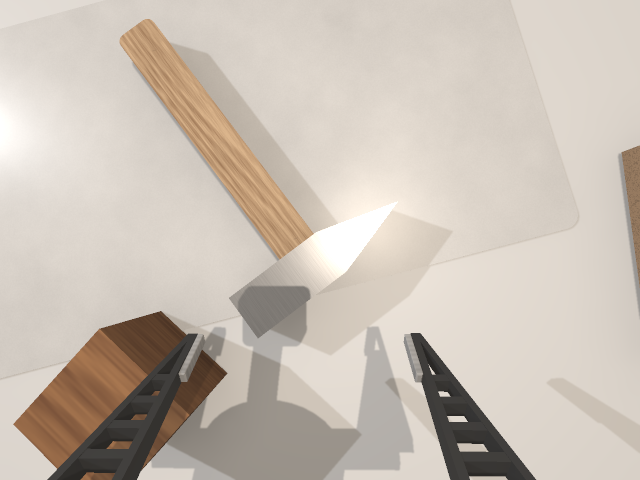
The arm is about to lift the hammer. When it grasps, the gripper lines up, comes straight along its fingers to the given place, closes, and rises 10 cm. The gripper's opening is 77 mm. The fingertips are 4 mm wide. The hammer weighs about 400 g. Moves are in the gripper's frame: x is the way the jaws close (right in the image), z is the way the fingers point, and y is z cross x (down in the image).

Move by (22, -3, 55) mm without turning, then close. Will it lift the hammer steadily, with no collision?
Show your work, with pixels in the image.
Open fingertips: (278, 261) and (424, 260)
Their height above the table: 14 mm
Way in: a finger hits the hammer at (265, 278).
Answer: No
